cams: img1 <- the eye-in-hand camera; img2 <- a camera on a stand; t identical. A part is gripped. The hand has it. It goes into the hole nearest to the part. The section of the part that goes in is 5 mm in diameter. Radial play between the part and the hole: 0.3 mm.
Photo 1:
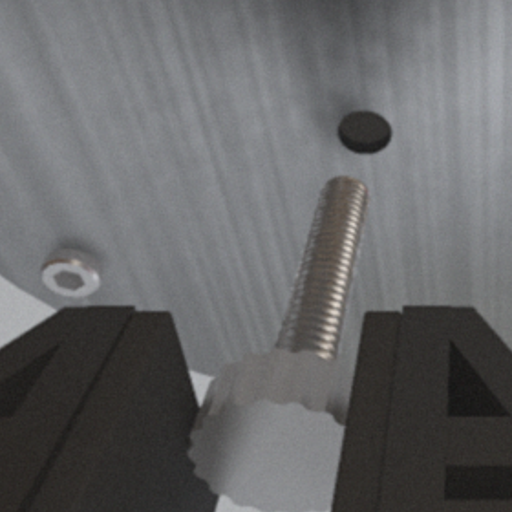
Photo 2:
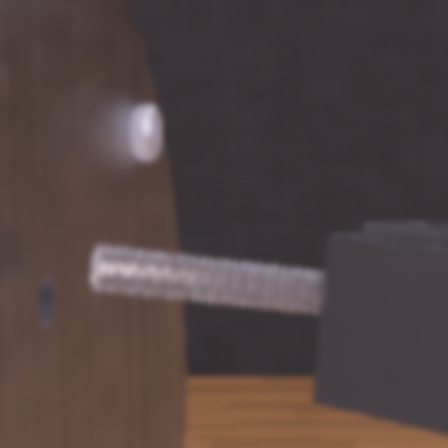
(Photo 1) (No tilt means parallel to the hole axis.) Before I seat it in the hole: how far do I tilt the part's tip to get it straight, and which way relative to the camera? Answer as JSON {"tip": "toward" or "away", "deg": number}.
{"tip": "toward", "deg": 6}

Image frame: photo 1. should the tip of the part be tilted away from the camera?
no

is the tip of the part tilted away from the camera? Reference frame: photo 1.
yes

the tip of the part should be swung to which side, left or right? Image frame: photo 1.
left

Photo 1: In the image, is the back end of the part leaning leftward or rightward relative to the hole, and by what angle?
Leftward, 5°

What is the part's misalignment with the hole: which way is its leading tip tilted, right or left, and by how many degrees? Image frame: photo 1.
Right, 5 degrees

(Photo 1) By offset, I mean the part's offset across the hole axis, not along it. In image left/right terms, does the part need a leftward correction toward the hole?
No

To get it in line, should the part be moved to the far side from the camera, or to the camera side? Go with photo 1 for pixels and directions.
To the camera side, 3.9 mm.

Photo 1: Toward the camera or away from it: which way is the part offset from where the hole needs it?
Away

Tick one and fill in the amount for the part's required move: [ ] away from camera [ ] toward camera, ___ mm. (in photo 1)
Toward camera, 3.9 mm
